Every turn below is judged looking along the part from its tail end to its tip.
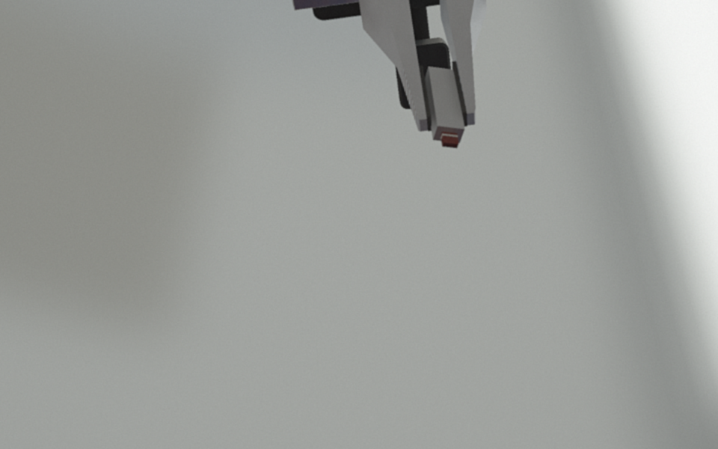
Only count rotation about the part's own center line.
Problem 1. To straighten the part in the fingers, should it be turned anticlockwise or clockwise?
Clockwise
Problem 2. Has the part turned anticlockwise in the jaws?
Yes
